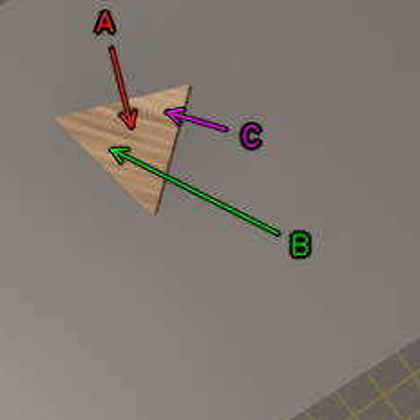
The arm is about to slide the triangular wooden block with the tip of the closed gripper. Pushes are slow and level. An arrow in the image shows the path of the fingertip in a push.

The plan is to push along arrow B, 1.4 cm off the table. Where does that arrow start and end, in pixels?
From (277, 233) to (111, 149)

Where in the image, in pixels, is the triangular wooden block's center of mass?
(136, 139)

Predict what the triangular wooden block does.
It slides, and turns clockwise by about 60° (seen from above).
